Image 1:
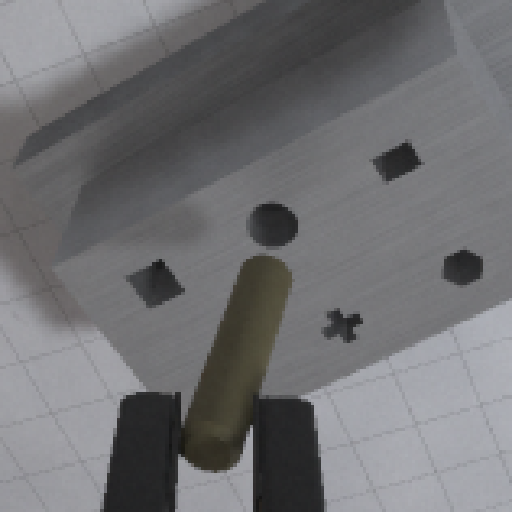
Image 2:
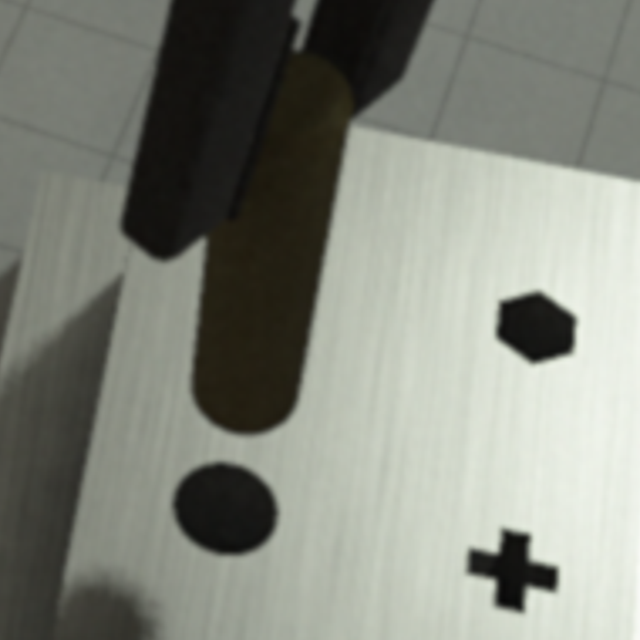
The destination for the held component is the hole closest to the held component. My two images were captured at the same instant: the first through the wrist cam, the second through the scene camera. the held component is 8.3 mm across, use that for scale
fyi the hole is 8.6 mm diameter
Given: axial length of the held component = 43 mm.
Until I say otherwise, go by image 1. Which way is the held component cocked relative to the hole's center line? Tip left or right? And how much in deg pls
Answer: right, 7°

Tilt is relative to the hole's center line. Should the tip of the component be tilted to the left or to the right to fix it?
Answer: The tip should be tilted to the left.

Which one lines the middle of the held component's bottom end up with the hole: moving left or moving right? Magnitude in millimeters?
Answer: 0 mm

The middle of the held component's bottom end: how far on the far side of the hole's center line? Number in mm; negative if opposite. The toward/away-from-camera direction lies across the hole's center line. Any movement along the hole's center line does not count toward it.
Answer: -1

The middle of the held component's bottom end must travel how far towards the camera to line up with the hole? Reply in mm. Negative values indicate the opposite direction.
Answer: -1

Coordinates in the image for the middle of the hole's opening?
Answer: [272, 225]

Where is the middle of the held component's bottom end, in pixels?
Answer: [266, 274]

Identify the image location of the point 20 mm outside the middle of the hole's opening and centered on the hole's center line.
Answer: [266, 291]

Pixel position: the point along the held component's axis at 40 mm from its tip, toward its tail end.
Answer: [213, 435]

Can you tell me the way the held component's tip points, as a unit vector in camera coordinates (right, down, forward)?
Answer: [0.19, -0.41, 0.89]

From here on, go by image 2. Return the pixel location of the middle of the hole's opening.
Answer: [225, 508]

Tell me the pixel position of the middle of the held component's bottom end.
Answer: [244, 393]

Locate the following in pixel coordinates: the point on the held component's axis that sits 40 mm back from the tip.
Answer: [283, 122]

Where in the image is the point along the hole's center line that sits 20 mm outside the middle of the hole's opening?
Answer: [262, 383]

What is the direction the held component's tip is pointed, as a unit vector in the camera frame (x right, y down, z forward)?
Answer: [0.08, 0.51, 0.85]

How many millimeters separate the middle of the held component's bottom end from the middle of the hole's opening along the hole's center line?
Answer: 17 mm

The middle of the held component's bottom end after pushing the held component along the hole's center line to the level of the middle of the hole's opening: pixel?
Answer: [213, 499]

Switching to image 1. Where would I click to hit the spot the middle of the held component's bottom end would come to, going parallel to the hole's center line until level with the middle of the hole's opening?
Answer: [272, 219]

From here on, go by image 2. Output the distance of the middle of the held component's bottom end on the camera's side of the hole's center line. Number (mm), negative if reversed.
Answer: 0
